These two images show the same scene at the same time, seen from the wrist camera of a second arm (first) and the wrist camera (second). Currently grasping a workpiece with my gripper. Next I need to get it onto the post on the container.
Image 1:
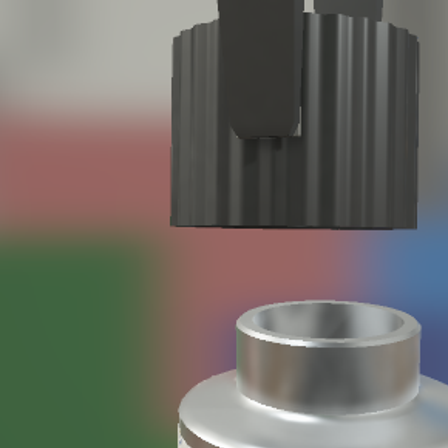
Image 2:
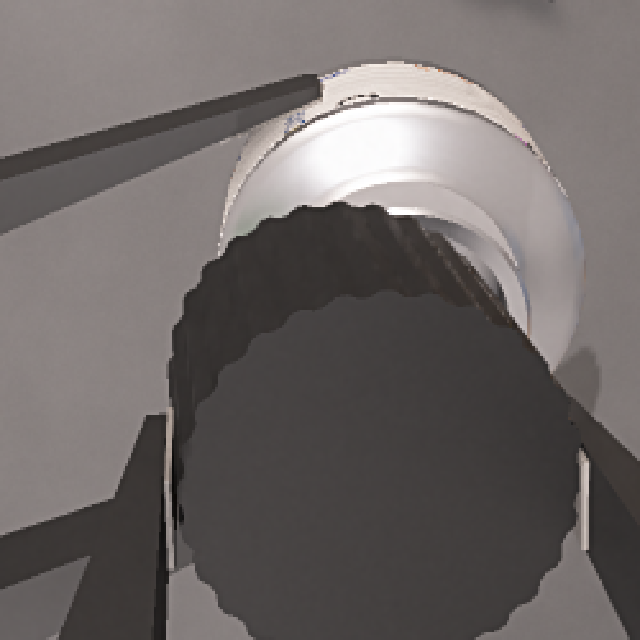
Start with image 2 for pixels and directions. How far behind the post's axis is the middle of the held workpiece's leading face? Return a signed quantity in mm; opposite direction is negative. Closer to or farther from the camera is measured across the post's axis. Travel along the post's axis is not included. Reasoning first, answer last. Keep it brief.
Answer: Image 2: leading end at x=335, y=362, post at x=408, y=326
Image 1: leading end at x=292, y=227, post at x=327, y=319
Let g be the gap along the axis, d the offset away from image 2's camera, and s the offset to the right in image 2
s ≈ -9.5 mm
In image 2 it looks 2.8 mm out along the axis: 0.42 g + 0.91 d + 0.06 s = 2.8
In image 1 it looks 14.7 mm out along the axis: 0.97 g - 0.04 d + 0.23 s = 14.7
Solving: g = 17.2 mm, d = -4.2 mm
=> -4.2
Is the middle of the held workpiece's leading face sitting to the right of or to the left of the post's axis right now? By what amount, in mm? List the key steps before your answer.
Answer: Leading end at x=335, y=362, post at x=408, y=326
Gap along the axis ≈ 17.2 mm
Pushed straight on, it lands at x=332, y=304
Its miss has a component of 72.5 px to the left
Scale that way ≈ 7.63 px/mm
Offset = 72.5 / 7.63 = 9.5 mm
=> left, 9.5 mm
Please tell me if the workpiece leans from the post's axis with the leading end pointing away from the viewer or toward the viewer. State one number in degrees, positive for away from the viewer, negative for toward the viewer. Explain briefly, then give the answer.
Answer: If it were straight, the workpiece would be seen about 26° from end-on
It's seen about 25° from end-on
Its rear end leans 26 - 25 = 1° toward the viewer, so its leading end points away from the viewer
=> 1
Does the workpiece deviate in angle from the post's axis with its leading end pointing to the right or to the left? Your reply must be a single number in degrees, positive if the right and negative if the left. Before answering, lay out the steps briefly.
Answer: Leading end at x=335, y=362
20 mm back along its center line: x=365, y=441
If it were straight, that would be at x=340, y=449
The difference has a component of 25.9 px to the right
At about 9.67 px/mm, that's 25.9 / 9.67 = 2.7 mm
Its rear end leans asin(2.7 / 20) = 8° that way, so its leading end points to the left
=> -8
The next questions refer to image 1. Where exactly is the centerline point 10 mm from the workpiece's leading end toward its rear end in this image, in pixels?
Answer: x=293, y=166
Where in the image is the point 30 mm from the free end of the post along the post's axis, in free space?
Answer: x=330, y=147
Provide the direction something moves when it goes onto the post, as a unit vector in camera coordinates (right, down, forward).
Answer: [0.00, 0.99, 0.15]
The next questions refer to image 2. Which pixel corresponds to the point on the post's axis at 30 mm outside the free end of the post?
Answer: x=429, y=442
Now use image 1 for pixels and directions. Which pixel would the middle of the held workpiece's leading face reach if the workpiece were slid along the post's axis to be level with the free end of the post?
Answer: x=292, y=330
